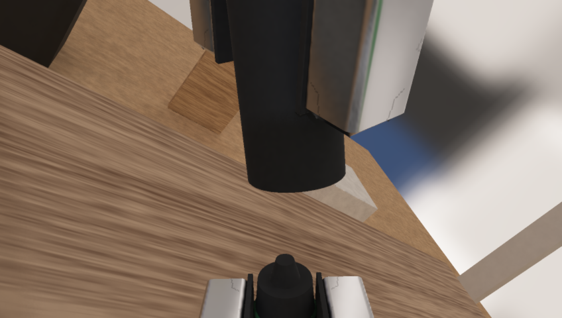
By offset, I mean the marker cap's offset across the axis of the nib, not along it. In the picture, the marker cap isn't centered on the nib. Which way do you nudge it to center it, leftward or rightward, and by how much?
Leftward, 2.4 mm
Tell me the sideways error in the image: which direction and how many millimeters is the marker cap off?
Right, 2.4 mm
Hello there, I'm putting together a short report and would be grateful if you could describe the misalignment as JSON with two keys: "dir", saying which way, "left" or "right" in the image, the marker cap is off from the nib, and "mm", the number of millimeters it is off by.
{"dir": "right", "mm": 2.4}
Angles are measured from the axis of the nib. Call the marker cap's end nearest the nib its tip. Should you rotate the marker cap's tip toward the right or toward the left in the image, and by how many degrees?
Toward the left, 5°
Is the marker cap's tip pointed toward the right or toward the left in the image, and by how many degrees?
Toward the right, 5°
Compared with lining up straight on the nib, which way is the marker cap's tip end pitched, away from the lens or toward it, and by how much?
Toward the lens, 7°
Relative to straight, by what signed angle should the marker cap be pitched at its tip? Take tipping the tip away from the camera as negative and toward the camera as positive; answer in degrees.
-7°
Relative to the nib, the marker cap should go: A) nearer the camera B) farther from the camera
B
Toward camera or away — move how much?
9.1 mm away from the camera.
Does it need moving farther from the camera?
Yes.
